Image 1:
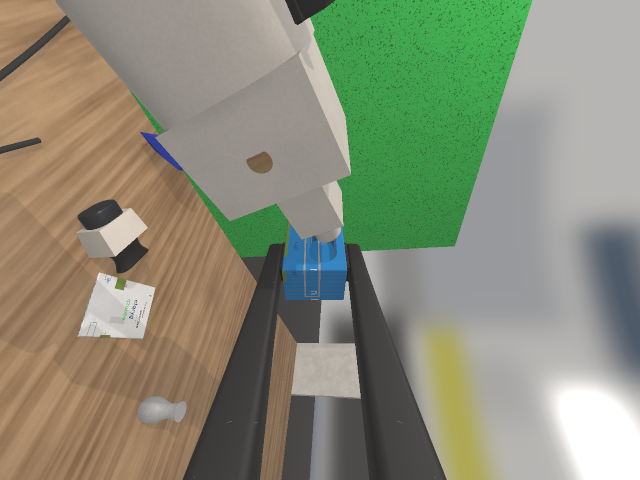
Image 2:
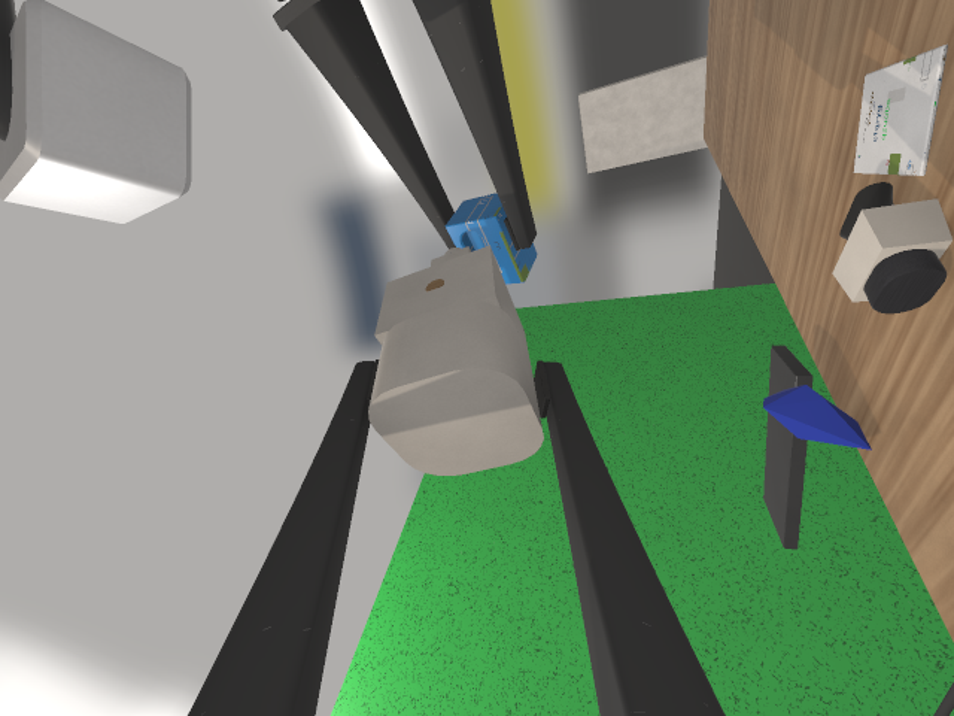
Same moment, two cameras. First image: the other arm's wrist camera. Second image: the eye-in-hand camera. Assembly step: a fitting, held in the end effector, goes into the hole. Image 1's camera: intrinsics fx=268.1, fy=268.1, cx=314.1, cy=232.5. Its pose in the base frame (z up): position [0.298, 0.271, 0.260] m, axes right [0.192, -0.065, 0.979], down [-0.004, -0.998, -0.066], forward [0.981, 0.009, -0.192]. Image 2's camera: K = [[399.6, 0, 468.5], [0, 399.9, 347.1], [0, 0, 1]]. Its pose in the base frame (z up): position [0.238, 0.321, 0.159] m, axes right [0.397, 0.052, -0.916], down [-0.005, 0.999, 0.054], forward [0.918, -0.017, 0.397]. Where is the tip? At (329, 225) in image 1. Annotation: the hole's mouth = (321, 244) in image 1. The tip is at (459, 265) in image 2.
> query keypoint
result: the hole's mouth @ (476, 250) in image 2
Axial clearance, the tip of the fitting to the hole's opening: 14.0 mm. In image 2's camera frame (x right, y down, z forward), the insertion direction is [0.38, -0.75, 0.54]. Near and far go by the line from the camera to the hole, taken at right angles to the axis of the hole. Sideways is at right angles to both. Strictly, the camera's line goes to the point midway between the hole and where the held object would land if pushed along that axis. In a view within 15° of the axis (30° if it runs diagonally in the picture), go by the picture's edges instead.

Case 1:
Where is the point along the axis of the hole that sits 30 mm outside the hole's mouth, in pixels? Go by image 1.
(323, 195)
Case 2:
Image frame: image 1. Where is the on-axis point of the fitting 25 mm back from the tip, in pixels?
(305, 185)
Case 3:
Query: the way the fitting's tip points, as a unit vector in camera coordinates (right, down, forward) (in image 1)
[0.43, 0.67, 0.60]
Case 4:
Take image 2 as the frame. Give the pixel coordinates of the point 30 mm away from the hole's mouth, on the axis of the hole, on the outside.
(453, 288)
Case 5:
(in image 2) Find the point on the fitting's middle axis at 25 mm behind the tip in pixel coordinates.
(459, 294)
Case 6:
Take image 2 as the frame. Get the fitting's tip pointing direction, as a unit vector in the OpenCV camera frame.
[-0.01, -0.68, 0.73]
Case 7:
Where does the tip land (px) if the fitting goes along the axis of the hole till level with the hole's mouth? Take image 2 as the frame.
(470, 249)
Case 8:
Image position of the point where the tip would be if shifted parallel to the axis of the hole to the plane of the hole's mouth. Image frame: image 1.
(328, 246)
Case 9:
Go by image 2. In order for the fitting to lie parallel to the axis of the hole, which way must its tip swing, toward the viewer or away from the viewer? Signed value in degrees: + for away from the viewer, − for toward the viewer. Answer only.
-20
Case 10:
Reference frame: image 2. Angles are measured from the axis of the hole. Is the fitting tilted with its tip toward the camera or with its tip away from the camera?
It's tilted 20° with its tip away from the camera.
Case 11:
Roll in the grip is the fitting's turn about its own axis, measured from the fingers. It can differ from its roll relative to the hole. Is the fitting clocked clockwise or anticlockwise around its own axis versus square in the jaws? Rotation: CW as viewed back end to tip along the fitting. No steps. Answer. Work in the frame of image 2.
Anticlockwise
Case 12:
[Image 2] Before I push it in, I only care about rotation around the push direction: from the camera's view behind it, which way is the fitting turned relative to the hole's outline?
Clockwise
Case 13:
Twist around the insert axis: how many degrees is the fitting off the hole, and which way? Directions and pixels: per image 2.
3°, clockwise
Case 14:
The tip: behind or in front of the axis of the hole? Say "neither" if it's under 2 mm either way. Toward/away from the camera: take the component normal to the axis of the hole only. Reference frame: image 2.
neither
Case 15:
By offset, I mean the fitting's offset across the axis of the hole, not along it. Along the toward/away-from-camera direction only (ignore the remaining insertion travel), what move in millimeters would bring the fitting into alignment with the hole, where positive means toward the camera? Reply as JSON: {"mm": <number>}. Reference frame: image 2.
{"mm": 1.5}
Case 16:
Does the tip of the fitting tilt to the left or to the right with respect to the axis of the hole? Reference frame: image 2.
Left
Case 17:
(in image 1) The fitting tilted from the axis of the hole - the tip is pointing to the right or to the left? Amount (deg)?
26° right
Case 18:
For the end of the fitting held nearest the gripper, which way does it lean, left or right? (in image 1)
left
